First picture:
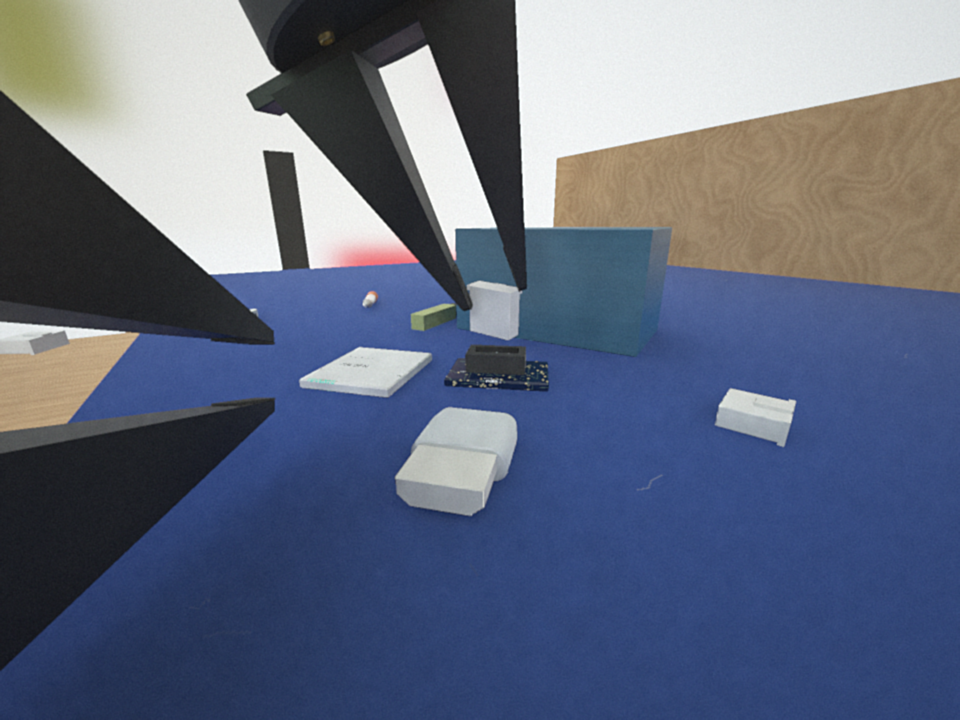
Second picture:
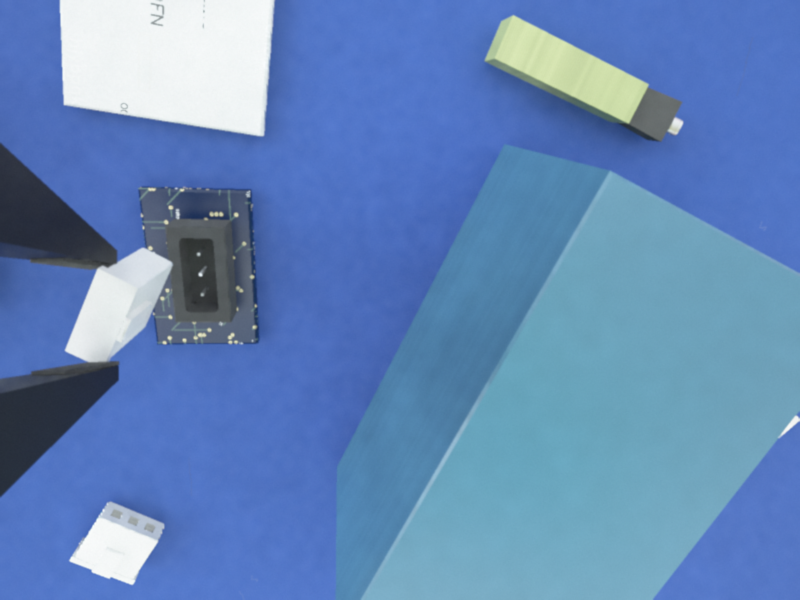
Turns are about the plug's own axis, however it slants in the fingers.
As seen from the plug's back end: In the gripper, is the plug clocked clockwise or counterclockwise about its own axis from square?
clockwise

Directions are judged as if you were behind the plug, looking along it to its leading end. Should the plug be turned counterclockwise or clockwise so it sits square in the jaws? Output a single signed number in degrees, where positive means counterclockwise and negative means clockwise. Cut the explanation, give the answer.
31.4
